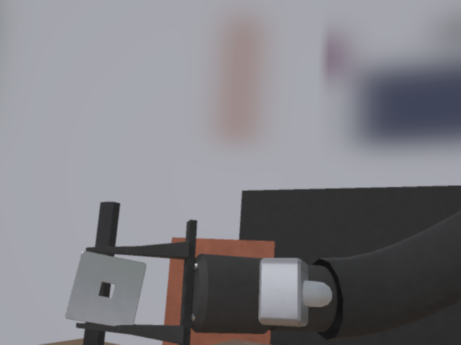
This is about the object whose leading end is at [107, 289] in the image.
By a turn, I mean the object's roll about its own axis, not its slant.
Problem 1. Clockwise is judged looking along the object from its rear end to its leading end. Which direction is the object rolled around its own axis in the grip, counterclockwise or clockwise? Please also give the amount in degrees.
Counterclockwise, 7.4 deg
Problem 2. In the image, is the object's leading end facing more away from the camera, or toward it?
Toward
